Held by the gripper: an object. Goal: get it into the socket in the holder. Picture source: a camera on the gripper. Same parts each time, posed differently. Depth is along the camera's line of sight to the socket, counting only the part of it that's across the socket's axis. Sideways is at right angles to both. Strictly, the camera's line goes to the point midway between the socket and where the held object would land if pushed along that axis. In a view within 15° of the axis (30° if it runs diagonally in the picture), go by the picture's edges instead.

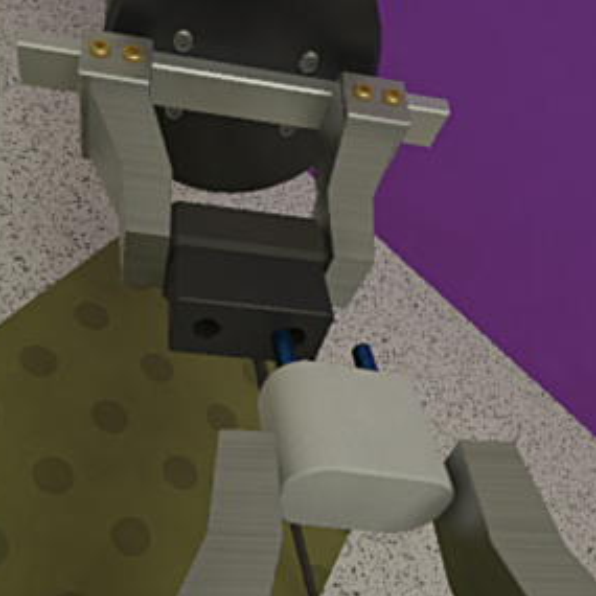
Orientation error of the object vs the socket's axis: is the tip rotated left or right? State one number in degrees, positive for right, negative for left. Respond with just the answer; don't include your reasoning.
-1

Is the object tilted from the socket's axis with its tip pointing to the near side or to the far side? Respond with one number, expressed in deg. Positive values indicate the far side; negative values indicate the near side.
3

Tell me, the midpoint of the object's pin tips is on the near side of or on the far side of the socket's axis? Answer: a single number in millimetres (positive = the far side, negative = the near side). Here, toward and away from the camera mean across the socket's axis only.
6.3
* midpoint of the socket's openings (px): (249, 334)
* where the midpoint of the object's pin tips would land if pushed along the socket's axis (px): (320, 341)

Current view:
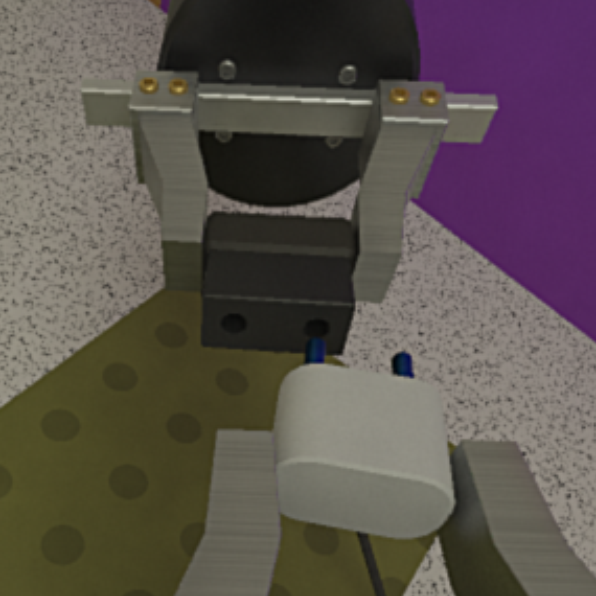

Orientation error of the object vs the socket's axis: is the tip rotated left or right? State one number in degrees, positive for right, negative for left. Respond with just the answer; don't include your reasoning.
5

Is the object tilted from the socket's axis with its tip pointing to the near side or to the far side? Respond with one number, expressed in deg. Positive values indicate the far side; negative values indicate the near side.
5

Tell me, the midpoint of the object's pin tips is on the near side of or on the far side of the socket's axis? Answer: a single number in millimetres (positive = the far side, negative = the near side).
4.2
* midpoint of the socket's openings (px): (274, 327)
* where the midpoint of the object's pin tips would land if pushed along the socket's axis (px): (356, 333)

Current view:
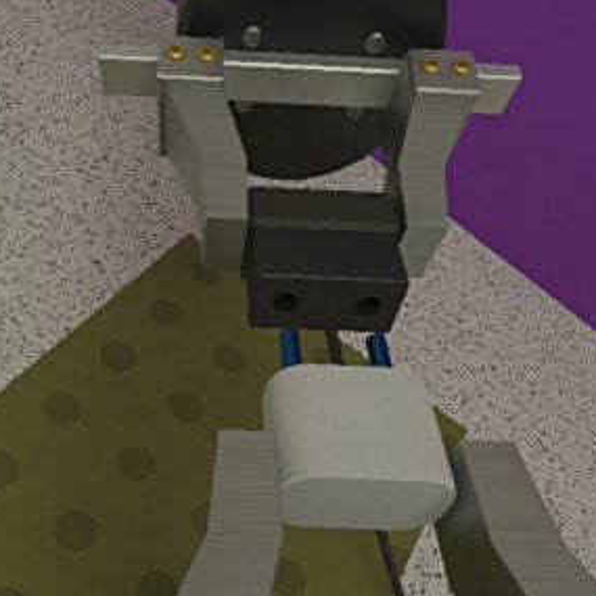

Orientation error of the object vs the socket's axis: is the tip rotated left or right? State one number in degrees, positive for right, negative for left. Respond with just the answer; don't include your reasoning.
0

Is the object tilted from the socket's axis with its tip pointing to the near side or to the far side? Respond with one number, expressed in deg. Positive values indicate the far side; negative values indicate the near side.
0

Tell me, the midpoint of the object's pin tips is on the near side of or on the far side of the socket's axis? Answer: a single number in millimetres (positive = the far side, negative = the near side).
0.0
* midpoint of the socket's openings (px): (326, 306)
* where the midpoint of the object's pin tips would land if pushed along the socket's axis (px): (326, 306)

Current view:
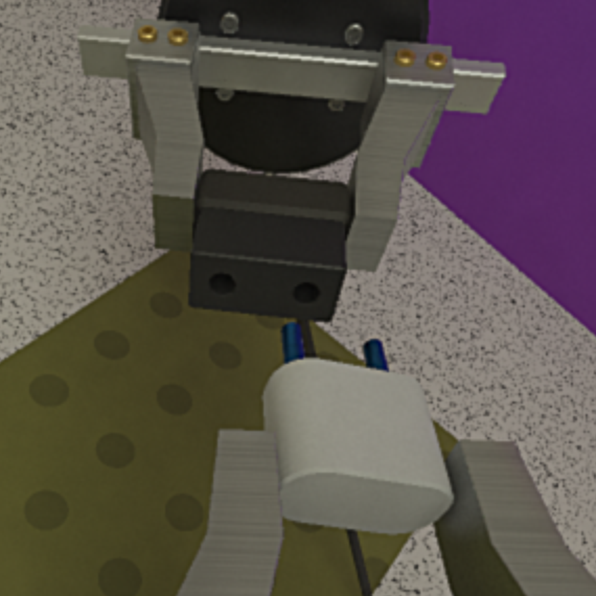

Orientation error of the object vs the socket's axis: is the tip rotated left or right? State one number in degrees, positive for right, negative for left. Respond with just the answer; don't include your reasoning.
-6

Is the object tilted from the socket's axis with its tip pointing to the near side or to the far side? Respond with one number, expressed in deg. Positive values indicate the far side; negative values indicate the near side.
-1

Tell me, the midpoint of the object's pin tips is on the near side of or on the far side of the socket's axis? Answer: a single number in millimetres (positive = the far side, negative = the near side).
5.4
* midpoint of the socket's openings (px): (263, 289)
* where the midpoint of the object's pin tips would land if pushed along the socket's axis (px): (331, 307)

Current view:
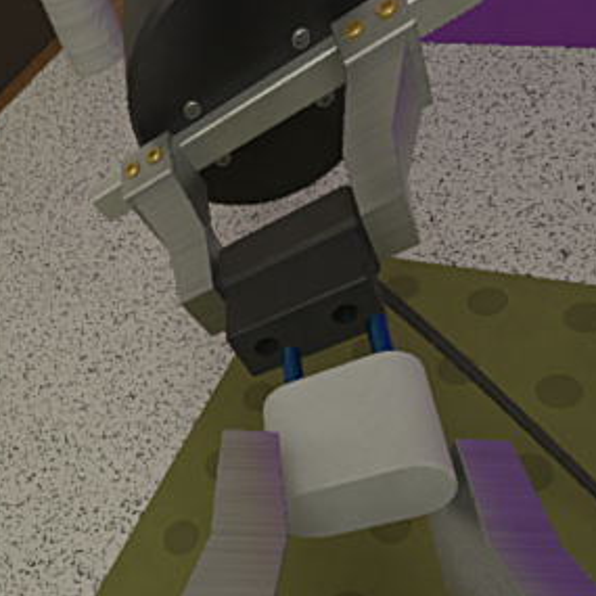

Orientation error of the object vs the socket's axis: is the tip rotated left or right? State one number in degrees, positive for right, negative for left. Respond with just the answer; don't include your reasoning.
0

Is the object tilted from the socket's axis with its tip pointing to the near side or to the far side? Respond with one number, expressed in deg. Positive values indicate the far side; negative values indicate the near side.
0

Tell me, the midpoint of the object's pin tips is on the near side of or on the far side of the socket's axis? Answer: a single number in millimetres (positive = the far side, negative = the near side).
-1.8
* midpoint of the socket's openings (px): (305, 332)
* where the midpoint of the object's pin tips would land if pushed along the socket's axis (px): (329, 321)

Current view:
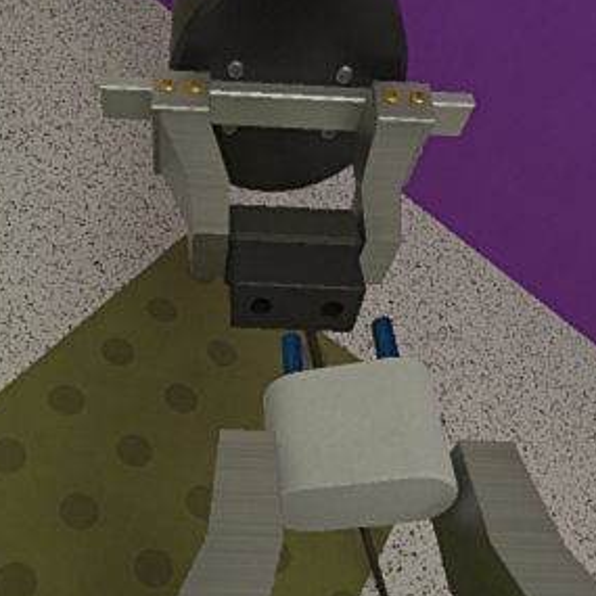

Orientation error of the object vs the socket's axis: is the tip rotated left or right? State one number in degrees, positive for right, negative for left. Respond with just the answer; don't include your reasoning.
1

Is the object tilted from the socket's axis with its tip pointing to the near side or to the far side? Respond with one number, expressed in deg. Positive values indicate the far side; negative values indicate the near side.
-2

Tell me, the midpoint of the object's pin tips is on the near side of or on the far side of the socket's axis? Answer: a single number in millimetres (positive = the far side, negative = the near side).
-15.3
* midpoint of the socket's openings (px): (296, 309)
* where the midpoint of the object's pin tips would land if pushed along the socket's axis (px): (321, 254)

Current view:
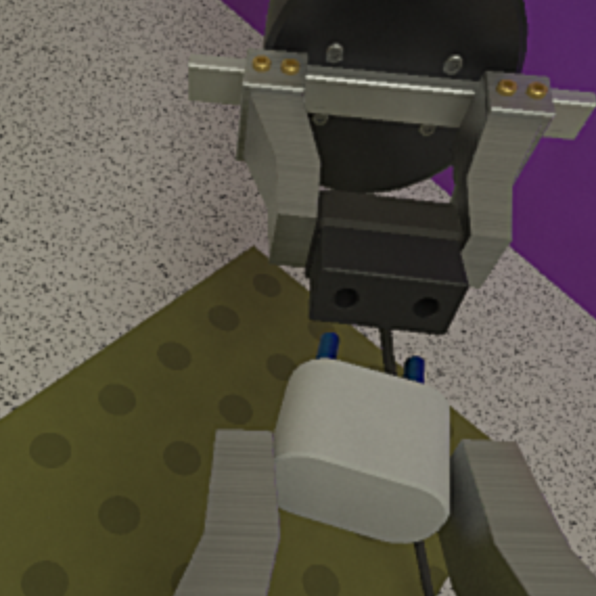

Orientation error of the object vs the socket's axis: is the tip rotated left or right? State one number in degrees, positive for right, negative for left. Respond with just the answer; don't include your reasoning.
7

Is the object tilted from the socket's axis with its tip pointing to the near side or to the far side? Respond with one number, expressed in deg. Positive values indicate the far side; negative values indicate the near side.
5

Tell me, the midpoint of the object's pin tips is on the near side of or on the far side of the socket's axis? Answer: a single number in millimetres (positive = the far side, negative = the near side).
-1.6
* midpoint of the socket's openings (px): (385, 304)
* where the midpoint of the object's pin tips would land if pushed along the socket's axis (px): (368, 301)

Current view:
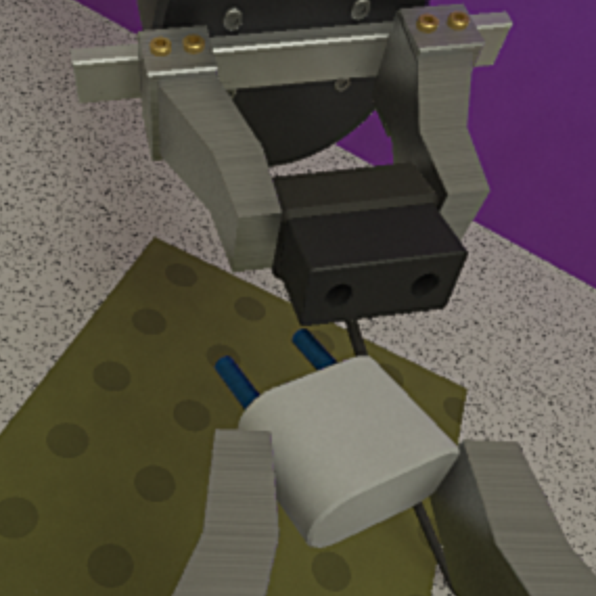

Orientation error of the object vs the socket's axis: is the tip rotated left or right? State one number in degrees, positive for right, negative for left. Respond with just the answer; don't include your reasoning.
-15
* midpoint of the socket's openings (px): (381, 291)
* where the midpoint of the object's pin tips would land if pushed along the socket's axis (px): (256, 332)
